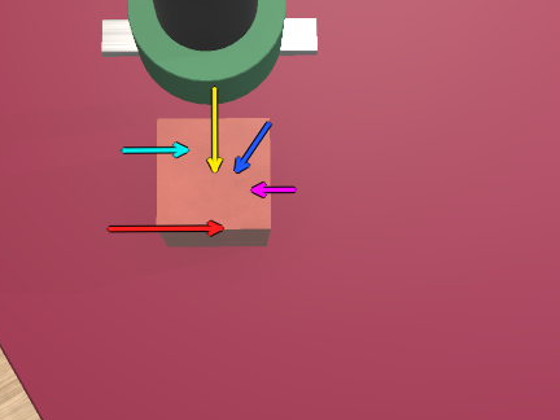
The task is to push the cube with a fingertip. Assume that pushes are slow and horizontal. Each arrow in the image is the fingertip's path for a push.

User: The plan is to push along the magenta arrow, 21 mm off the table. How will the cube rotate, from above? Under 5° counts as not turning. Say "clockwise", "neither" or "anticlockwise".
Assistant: neither
